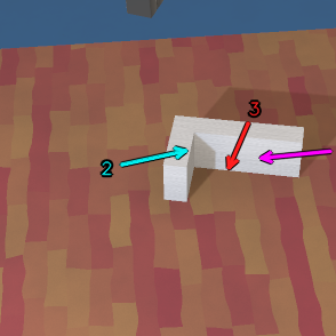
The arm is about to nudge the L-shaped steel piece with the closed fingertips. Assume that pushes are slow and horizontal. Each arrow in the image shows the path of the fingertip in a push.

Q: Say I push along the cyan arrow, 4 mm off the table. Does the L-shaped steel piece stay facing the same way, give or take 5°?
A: No.
